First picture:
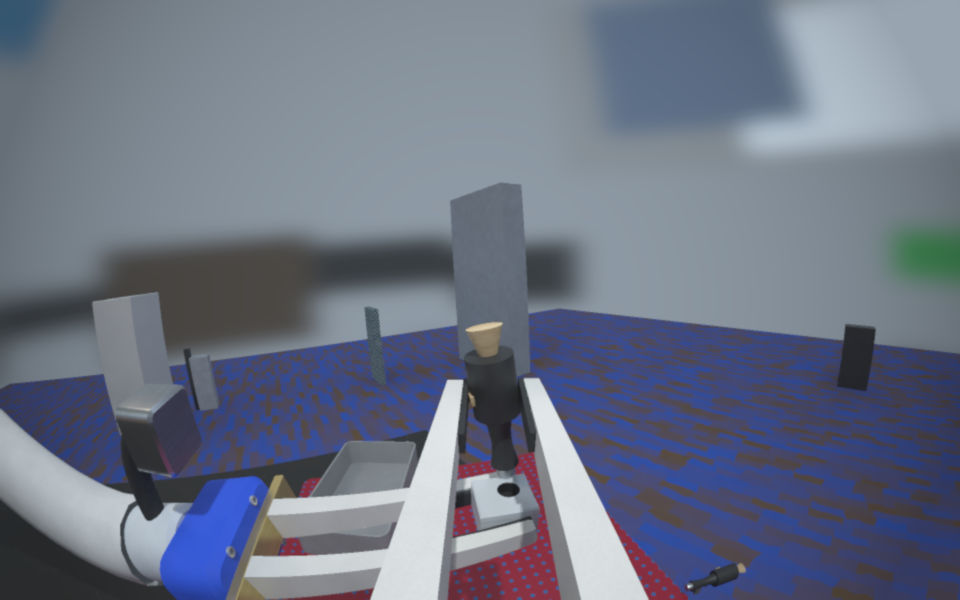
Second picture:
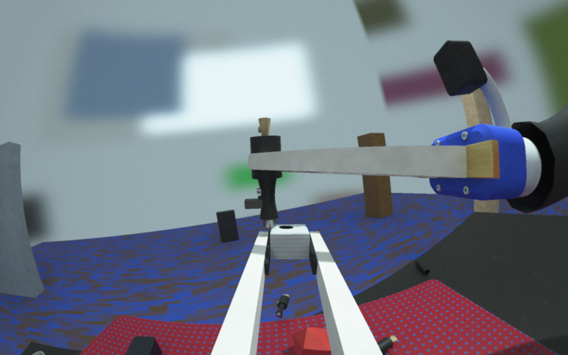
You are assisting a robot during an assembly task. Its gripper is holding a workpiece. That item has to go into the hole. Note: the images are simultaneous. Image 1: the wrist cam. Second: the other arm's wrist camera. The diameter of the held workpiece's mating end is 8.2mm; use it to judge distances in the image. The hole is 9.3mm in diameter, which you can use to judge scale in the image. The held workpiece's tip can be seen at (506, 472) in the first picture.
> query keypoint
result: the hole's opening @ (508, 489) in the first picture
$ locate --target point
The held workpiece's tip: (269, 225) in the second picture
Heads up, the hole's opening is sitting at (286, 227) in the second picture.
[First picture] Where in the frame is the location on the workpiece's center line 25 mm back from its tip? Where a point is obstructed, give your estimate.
(499, 424)
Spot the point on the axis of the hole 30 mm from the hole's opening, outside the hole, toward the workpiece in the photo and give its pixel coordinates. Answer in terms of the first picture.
(510, 429)
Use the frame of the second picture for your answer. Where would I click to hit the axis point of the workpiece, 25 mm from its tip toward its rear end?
(267, 186)
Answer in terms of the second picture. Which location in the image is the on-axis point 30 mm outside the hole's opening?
(286, 179)
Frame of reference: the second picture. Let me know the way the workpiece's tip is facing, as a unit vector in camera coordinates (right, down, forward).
[0.04, 0.99, 0.13]
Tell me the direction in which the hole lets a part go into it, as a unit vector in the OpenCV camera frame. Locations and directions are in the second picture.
[0.00, 1.00, 0.00]
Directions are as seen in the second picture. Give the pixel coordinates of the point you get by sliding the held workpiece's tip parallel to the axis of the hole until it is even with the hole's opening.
(269, 226)
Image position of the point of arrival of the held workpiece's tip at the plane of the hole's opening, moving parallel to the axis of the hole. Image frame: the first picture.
(506, 473)
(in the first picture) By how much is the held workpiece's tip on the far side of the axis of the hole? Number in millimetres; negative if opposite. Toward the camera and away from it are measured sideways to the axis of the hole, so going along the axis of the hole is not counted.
10
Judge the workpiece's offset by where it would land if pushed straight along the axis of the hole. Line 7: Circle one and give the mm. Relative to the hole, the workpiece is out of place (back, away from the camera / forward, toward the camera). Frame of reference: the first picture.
Back, away from the camera, 10 mm
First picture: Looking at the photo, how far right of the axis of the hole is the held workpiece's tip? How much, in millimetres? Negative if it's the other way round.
-1
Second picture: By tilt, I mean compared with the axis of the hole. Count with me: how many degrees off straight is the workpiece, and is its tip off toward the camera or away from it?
7 degrees, away from the camera.
